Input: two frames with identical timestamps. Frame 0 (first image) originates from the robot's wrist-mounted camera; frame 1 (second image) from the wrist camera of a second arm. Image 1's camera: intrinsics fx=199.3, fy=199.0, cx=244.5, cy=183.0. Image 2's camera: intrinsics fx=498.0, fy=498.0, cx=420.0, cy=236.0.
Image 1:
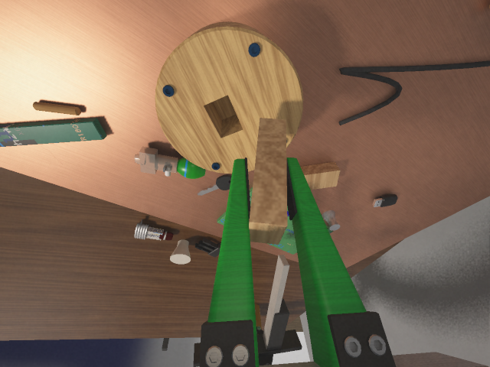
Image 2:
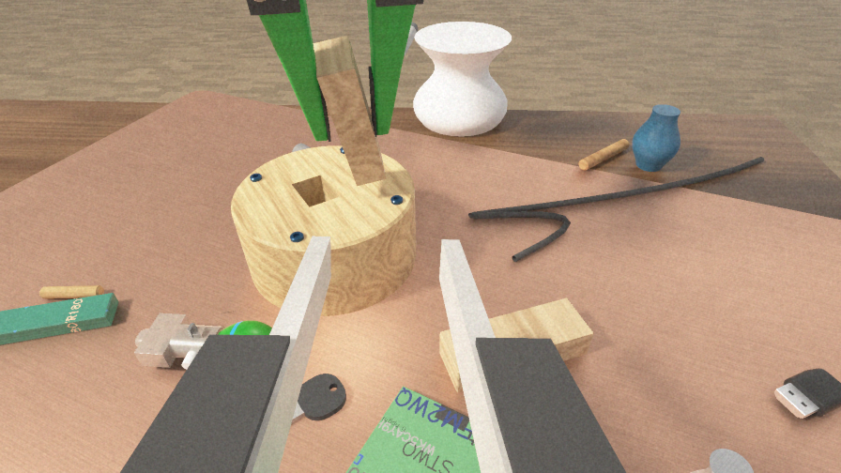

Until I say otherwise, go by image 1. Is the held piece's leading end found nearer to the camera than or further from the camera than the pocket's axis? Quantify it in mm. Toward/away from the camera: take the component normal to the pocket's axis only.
10 mm further
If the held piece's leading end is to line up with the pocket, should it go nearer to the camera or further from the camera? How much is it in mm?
10 mm nearer
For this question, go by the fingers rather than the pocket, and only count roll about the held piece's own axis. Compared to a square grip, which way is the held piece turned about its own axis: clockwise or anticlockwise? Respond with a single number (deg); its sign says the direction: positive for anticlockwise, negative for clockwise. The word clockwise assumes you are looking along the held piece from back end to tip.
1
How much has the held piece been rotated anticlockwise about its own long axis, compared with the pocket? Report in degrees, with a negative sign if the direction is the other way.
-22
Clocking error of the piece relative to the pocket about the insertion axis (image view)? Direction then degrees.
CW 22 deg
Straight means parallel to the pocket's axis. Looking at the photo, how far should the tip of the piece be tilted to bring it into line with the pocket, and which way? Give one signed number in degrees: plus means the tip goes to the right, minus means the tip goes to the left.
-12°
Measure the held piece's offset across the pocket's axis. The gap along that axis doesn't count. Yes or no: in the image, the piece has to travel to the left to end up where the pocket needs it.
Yes
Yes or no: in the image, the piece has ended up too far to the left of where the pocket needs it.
No
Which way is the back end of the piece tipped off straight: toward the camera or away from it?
The back end is tipped away from the camera.
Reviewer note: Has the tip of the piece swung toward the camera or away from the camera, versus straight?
The tip has swung 13° toward the camera.
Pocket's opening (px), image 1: (224, 118)
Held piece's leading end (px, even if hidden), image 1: (270, 133)
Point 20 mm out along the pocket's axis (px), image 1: (223, 131)
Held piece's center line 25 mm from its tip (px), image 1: (269, 162)
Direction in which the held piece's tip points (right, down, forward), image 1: [0.11, -0.82, 0.56]
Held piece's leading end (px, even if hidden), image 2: (368, 166)
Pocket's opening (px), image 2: (315, 190)
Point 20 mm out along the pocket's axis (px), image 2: (309, 159)
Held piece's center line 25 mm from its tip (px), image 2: (357, 132)
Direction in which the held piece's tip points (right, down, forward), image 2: [0.13, 0.56, 0.82]
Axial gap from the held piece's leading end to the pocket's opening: 14 mm
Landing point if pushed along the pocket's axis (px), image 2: (370, 189)
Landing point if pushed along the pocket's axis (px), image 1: (267, 123)
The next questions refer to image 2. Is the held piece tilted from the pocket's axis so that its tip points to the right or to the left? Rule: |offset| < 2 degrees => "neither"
Right
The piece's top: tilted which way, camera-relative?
Toward the camera.
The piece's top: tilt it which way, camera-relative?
Away from the camera.
